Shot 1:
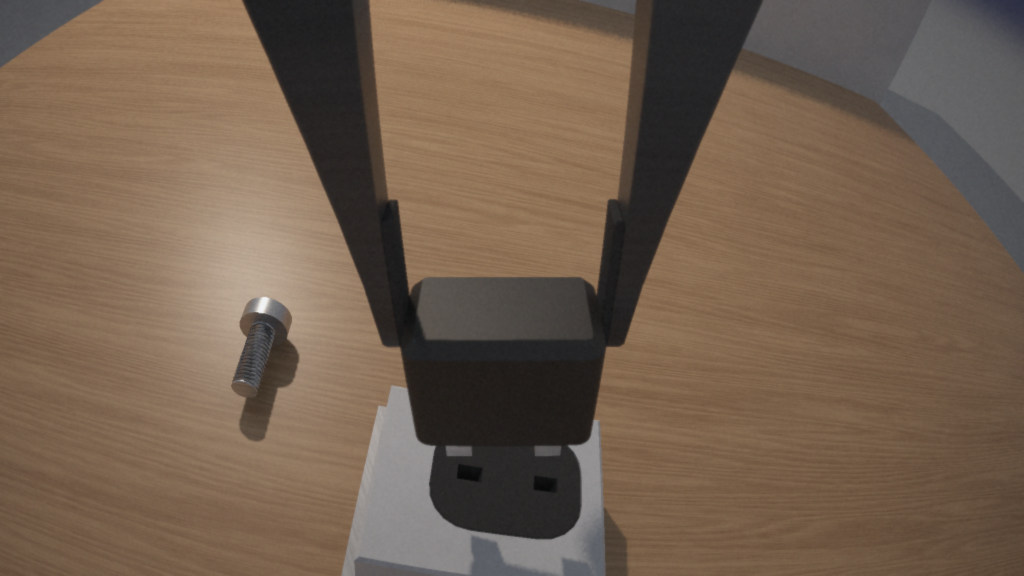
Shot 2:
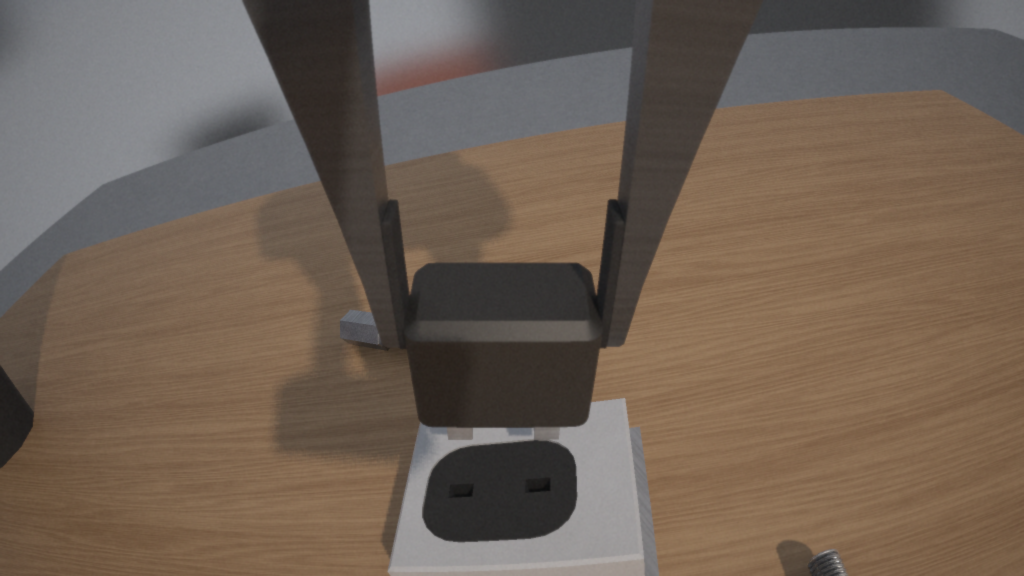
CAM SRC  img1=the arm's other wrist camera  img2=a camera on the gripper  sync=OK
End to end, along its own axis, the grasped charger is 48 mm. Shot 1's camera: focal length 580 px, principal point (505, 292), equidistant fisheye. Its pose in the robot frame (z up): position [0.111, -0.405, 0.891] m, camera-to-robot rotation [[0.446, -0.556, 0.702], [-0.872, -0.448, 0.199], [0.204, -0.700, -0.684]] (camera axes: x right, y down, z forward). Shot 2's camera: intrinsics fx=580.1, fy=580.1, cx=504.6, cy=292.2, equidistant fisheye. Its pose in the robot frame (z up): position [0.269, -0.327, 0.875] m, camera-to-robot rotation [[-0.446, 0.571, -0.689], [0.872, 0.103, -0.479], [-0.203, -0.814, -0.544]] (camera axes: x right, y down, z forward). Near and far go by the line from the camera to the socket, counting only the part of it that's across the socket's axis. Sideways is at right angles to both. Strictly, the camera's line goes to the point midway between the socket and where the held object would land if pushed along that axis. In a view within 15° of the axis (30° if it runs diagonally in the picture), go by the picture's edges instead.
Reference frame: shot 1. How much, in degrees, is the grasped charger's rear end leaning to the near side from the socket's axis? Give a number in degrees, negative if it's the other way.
-1
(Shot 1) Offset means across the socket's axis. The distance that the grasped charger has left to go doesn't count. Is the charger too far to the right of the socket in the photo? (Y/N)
N
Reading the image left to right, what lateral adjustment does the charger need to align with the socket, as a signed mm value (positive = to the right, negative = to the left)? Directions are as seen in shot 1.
+4 mm
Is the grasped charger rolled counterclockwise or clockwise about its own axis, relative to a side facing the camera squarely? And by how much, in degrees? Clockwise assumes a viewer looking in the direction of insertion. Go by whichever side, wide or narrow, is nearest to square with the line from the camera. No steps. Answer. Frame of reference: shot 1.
0 deg
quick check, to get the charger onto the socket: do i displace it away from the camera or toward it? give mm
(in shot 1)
away from the camera, 4 mm
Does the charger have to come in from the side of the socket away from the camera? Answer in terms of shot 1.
No
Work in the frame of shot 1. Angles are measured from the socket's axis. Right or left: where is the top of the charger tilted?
left
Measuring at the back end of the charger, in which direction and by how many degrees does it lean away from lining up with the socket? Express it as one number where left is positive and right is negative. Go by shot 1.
+13°
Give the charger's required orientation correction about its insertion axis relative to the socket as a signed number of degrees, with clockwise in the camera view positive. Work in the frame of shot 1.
3°
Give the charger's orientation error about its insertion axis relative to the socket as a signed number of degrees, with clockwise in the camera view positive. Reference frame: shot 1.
-3°
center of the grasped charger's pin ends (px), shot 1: (503, 450)
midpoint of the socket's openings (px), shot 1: (508, 479)
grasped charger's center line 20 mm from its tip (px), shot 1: (503, 400)
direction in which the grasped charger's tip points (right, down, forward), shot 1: [0.00, 0.78, 0.63]
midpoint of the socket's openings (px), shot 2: (498, 488)
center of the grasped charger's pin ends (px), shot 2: (503, 435)
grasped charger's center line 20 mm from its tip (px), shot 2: (503, 383)
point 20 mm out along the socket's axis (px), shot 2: (482, 442)
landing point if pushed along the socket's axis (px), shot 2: (517, 479)
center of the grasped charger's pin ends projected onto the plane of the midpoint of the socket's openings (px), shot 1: (489, 484)
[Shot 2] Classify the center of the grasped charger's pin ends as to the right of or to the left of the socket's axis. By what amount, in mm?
right, 6 mm
